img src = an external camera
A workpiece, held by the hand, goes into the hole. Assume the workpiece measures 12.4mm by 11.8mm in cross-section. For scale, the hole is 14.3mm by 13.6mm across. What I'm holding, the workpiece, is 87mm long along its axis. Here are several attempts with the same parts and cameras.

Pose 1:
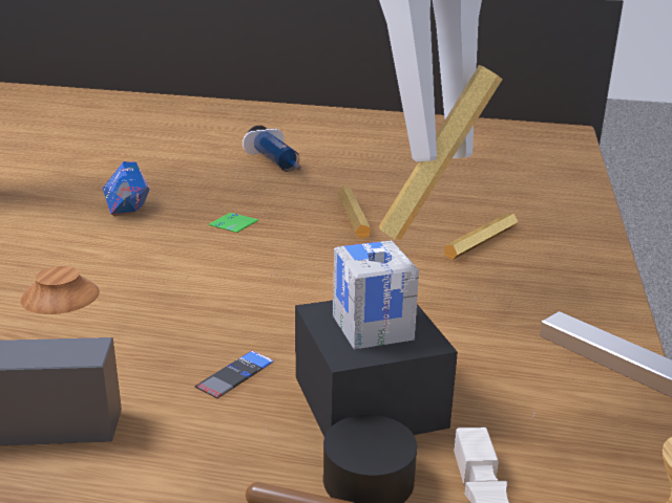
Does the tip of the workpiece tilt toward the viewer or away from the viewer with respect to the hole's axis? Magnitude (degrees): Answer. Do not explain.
12° toward
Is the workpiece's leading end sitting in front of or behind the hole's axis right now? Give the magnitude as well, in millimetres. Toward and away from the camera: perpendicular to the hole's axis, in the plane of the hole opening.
8.1 mm in front
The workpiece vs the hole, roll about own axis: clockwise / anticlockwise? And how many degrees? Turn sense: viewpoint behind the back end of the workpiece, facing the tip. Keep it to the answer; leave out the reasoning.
1° anticlockwise
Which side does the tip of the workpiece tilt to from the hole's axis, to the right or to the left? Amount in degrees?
29° left
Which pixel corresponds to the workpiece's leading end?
(389, 233)
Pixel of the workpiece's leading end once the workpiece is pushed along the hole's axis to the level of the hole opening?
(387, 264)
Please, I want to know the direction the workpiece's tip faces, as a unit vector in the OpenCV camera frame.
[-0.51, 0.83, 0.22]
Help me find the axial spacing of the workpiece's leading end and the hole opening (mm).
16.5

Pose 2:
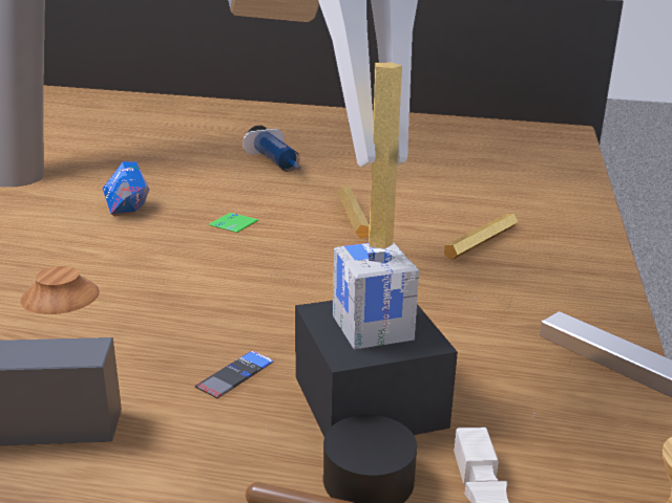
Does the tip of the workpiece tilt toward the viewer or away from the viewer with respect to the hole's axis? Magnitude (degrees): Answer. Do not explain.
0°
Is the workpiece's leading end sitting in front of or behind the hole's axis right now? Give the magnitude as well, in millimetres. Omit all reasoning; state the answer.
0.0 mm
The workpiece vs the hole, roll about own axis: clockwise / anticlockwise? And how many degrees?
0°
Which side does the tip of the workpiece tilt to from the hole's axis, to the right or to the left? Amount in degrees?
0°
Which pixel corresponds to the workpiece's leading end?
(379, 244)
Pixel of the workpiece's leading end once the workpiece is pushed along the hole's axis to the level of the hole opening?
(379, 257)
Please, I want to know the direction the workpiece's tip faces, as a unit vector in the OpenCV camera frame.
[-0.02, 0.91, 0.42]
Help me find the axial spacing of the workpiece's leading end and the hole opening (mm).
7.0

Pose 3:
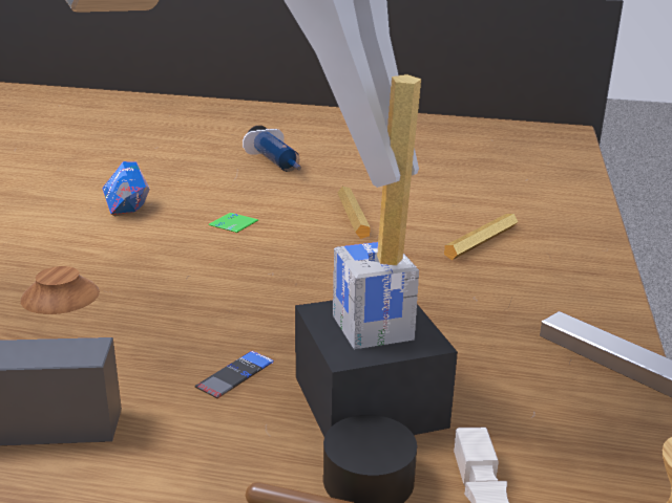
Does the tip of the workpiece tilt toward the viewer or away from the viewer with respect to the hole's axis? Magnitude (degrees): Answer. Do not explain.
4° away
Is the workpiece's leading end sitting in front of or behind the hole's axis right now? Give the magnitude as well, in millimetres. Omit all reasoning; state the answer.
14.8 mm in front
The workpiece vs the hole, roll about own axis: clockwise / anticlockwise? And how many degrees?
10° anticlockwise
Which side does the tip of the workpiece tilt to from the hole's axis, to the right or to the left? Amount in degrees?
2° left
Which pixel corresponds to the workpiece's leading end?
(389, 259)
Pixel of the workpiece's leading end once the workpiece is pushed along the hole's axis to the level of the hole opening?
(388, 270)
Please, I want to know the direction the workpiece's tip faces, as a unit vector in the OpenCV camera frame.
[-0.05, 0.87, 0.49]
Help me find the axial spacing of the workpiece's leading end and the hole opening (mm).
6.1

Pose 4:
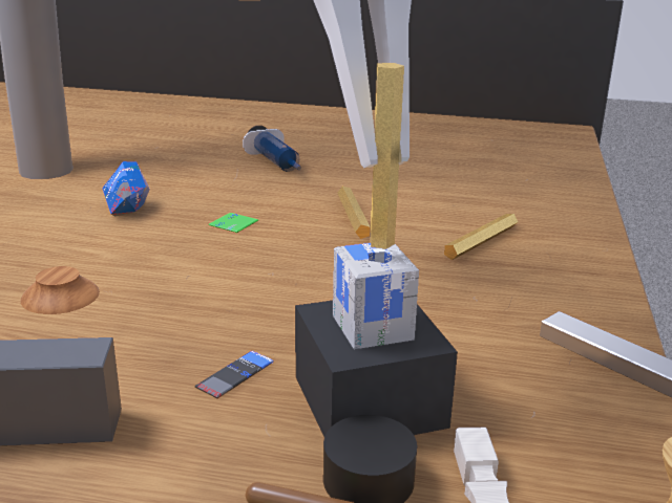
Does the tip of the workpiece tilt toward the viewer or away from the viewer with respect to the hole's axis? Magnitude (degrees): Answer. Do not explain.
0°
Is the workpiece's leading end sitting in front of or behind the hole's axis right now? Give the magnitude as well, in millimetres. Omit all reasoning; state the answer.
0.0 mm
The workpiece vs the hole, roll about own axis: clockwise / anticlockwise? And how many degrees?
0°
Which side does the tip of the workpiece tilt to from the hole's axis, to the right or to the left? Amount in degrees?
0°
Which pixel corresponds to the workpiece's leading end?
(381, 244)
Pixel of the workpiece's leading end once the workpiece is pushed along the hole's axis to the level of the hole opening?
(380, 257)
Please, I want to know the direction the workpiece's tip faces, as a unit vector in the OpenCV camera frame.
[-0.02, 0.91, 0.42]
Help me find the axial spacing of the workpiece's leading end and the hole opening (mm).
7.0

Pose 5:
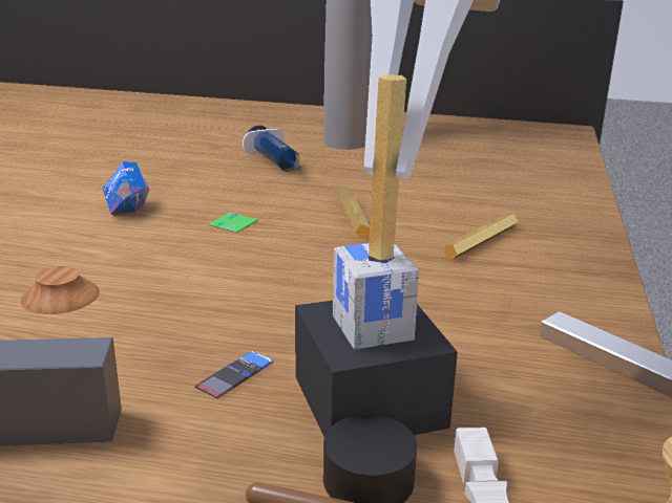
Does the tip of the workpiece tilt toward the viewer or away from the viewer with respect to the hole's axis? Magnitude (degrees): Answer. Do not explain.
1° toward
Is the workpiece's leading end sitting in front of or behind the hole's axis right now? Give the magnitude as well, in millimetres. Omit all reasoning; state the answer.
0.0 mm
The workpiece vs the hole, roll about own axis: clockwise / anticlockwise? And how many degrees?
26° clockwise
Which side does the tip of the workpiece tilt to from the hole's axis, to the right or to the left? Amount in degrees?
1° left
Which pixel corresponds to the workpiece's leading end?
(381, 254)
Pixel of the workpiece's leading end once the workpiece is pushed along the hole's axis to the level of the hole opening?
(381, 257)
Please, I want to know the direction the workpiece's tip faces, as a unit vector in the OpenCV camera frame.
[-0.04, 0.91, 0.41]
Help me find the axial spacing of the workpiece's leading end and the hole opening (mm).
1.5

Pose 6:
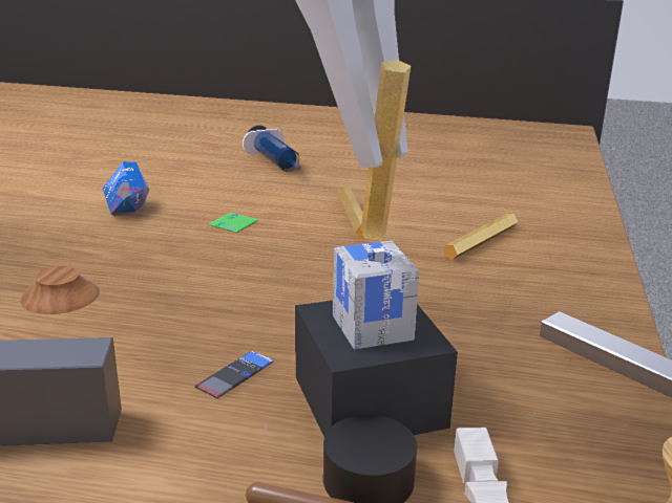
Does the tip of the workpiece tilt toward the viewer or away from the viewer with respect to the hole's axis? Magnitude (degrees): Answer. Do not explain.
13° away
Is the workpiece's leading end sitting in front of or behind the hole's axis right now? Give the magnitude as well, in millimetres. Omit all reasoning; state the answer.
0.8 mm in front
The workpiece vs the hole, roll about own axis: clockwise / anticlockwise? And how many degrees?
13° anticlockwise
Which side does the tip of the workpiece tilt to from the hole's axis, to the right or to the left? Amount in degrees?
4° left
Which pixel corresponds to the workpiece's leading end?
(373, 233)
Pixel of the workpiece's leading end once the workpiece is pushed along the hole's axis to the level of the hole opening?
(372, 257)
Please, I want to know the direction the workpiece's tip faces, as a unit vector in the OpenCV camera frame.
[-0.09, 0.79, 0.61]
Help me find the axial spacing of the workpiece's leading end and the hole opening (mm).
13.2

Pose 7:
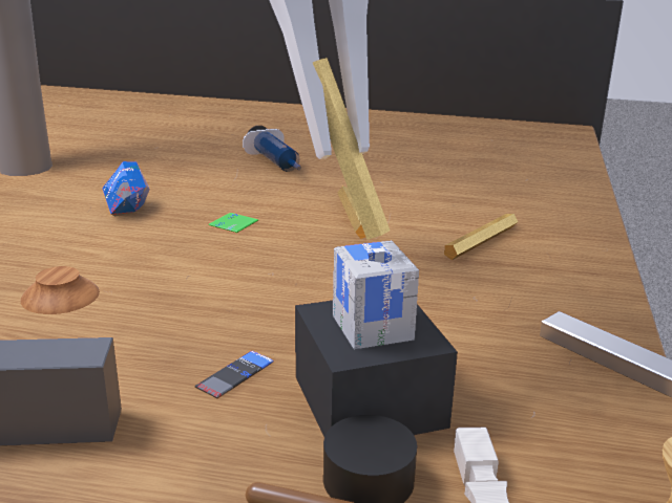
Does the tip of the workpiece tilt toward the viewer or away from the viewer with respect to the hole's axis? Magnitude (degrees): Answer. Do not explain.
16° toward
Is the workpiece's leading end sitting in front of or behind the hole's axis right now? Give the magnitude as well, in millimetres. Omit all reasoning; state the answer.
1.0 mm in front
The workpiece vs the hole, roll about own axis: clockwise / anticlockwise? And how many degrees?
1° anticlockwise
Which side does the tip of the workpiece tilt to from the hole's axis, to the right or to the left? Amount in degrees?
23° right
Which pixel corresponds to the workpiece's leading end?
(377, 235)
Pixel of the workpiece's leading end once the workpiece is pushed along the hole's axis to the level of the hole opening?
(376, 257)
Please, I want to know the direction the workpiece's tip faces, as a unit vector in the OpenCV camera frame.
[0.35, 0.93, 0.13]
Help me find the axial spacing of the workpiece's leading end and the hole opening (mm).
12.3

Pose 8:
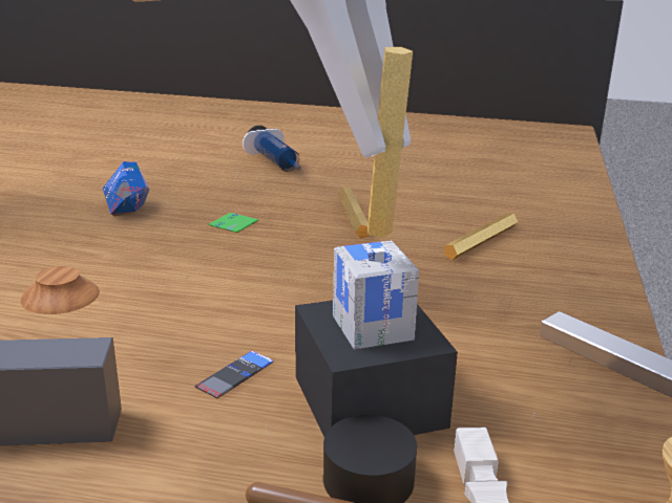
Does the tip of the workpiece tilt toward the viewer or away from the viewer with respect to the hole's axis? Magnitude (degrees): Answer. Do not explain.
3° away
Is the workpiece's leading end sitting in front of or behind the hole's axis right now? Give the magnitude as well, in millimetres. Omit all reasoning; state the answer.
4.1 mm in front
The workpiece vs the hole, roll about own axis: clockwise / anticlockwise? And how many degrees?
1° anticlockwise
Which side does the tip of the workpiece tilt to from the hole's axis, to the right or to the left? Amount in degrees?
3° left
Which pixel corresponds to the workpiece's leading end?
(378, 231)
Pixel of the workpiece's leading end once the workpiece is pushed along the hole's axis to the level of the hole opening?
(377, 260)
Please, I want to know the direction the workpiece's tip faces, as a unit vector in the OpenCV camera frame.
[-0.07, 0.88, 0.47]
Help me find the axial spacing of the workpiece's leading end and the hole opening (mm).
15.4
